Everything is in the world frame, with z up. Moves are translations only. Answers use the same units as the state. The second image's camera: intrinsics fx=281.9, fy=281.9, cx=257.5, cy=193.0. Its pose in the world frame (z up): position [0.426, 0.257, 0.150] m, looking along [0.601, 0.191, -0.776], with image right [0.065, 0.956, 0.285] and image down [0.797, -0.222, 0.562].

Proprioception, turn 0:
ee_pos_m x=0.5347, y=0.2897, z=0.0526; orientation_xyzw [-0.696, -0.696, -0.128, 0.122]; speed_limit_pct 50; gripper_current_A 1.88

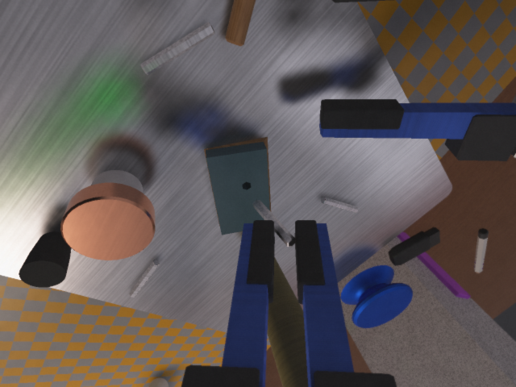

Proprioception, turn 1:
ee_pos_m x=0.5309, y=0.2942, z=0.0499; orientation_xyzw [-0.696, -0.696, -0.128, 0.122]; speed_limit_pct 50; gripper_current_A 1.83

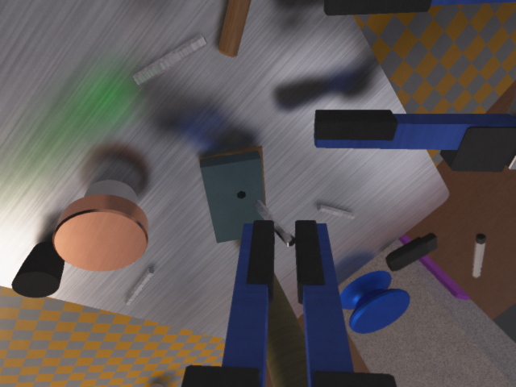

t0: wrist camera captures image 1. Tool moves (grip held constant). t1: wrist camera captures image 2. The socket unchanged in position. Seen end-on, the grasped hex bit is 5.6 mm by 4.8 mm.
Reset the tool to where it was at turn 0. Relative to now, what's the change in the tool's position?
x=0.0038, y=-0.0045, z=0.0027
